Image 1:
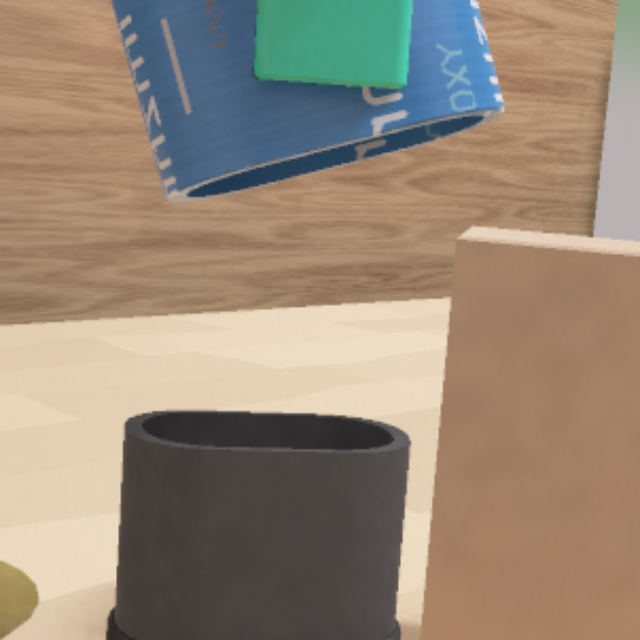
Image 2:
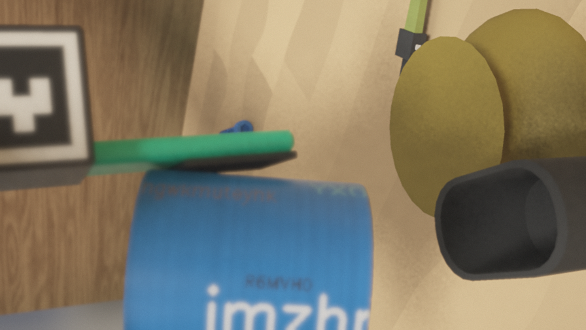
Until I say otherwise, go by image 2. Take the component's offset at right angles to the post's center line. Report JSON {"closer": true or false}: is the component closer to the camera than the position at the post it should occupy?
{"closer": true}

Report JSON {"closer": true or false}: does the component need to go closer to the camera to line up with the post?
{"closer": false}

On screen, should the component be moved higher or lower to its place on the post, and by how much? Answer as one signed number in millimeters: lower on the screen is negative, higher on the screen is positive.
+5.0 mm

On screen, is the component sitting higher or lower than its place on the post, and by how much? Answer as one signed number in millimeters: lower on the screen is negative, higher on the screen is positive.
-5.0 mm

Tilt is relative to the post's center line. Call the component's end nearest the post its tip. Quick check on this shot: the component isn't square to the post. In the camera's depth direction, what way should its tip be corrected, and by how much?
Away from the camera, 18°

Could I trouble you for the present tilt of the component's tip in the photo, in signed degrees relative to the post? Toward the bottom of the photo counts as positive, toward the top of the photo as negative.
+10°

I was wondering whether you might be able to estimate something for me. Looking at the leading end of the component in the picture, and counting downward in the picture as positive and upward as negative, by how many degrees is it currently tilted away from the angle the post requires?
+10°

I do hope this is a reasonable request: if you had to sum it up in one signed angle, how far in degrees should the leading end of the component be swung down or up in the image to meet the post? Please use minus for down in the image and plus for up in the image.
+10°
